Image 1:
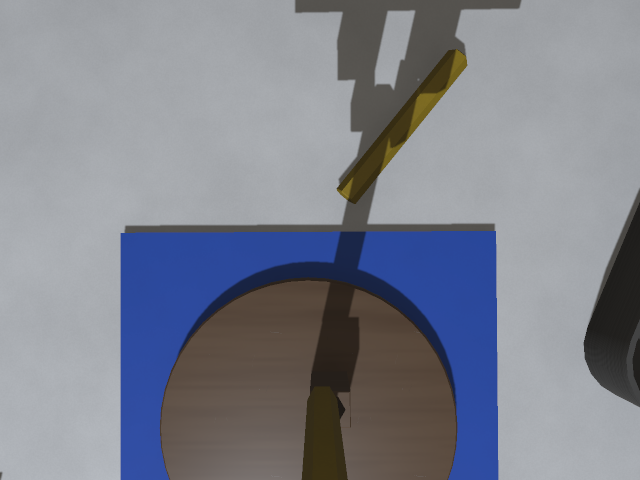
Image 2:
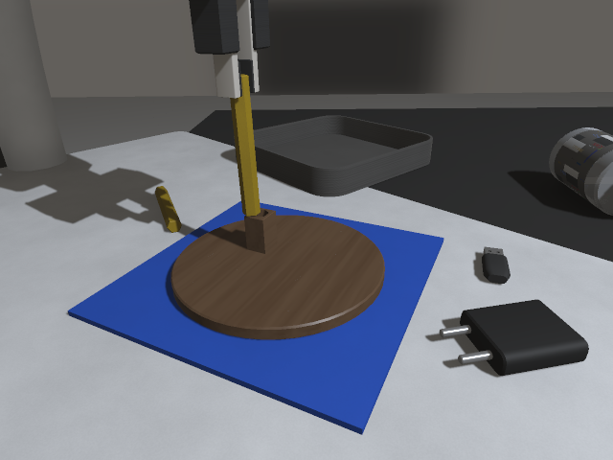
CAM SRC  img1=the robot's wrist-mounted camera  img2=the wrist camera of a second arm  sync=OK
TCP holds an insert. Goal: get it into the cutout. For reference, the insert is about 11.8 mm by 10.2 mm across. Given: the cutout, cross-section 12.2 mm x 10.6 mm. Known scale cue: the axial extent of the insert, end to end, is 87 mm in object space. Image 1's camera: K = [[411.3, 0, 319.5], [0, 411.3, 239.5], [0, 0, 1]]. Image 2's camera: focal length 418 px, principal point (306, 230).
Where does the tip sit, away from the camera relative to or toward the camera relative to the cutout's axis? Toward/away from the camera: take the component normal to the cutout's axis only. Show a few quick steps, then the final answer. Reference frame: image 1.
Image 1: tip at (322, 398), cutout at (330, 409)
Image 2: tip at (251, 213), cutout at (259, 213)
Let g be the gap along the axis, d the offset away from image 1's camera, and s the offset to the right in image 1
s ≈ -3.1 mm
In image 1 it looks -4.1 mm out along the axis: 0.37 g + 0.93 d + 0.02 s = -4.1
In image 2 it looks 0.2 mm out along the axis: 0.91 g - 0.22 d + 0.35 s = 0.2
Solving: g = 0.3 mm, d = -4.5 mm
Final answer: Toward

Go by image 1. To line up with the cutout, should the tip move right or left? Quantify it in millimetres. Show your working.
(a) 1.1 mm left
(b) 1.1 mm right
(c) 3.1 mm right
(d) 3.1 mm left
Tip at (322, 398), cutout at (330, 409)
Gap along the axis ≈ 0.3 mm
Pushed straight in, it lands at (322, 398)
Its miss has a component of 7.8 px left
Scale that way ≈ 2.51 px/mm
Offset = 7.8 / 2.51 = 3.1 mm
Final answer: c

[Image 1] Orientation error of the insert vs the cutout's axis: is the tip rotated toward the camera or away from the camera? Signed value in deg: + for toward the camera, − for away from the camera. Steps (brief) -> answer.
Tip at (322, 398)
50 mm back along its center line: (324, 463)
If it were straight, that would be at (322, 467)
The difference has a component of 4.0 px toward the camera
At about 3.65 px/mm, that's 4.0 / 3.65 = 1.1 mm
Its tail end leans asin(1.1 / 50) = 1° that way, so its tip points away from the camera
Final answer: -1

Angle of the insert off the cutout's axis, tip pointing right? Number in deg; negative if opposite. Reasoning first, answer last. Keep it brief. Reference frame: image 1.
Tip at (322, 398)
50 mm back along its center line: (324, 463)
If it were straight, that would be at (322, 467)
The difference has a component of 1.8 px right
At about 3.63 px/mm, that's 1.8 / 3.63 = 0.5 mm
Its tail end leans asin(0.5 / 50) = 1° that way, so its tip points left
Final answer: -1
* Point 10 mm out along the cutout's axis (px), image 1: (330, 420)
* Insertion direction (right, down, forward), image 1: [0.00, 0.01, 1.00]
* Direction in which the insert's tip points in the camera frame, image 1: [-0.01, 0.03, 1.00]
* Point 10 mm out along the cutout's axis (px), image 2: (258, 199)
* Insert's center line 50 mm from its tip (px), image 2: (244, 138)
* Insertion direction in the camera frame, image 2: [0.02, 0.89, 0.46]
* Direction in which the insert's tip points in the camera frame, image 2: [0.03, 0.90, 0.44]
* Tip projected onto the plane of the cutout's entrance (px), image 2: (251, 213)

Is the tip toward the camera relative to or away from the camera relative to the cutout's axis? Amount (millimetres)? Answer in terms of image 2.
Toward, 0.2 mm

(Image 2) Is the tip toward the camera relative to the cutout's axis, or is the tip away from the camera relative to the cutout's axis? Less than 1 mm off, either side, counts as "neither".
neither
